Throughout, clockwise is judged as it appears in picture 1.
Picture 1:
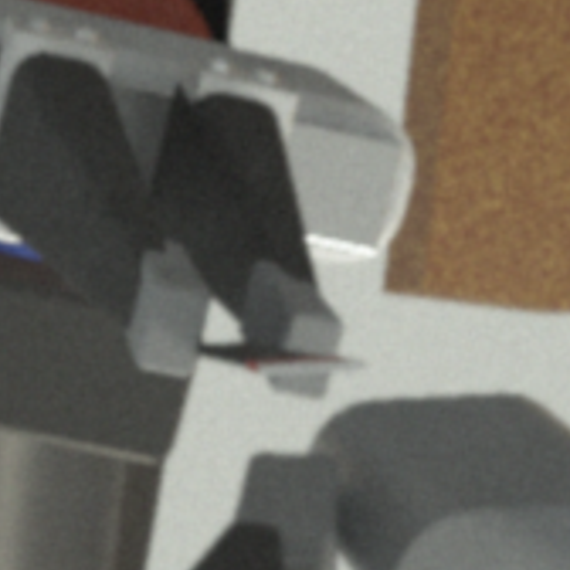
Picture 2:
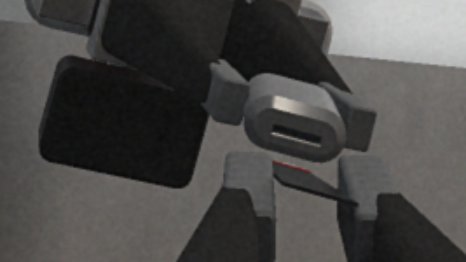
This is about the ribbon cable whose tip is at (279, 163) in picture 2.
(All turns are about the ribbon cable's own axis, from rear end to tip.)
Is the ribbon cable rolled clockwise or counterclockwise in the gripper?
counterclockwise
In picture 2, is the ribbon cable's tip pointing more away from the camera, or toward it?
away
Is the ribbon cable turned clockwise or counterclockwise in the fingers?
counterclockwise
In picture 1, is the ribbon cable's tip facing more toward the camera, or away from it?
toward
